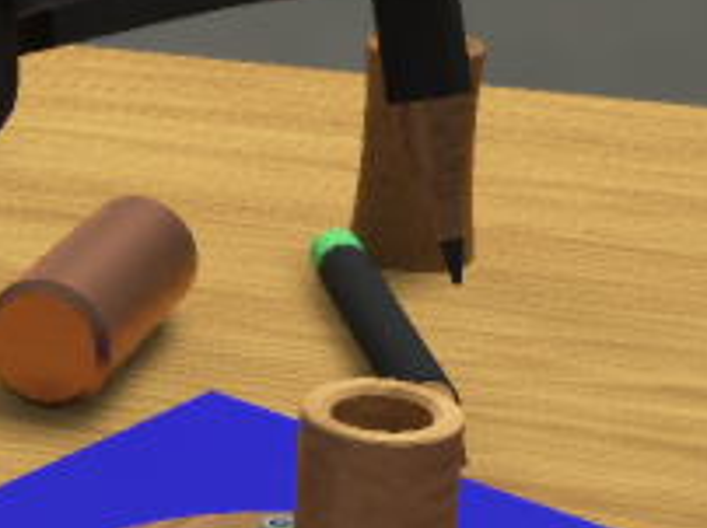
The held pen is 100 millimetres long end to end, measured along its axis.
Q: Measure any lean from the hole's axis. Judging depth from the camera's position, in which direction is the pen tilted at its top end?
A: Away from the camera's position
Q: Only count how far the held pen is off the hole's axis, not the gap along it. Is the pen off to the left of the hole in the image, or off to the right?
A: It's off to the right.
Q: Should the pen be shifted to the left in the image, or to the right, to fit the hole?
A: It should be shifted to the left.
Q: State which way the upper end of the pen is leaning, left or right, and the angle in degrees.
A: Left, 12 degrees
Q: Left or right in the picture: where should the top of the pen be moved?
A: Right
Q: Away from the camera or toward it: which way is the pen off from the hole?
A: toward
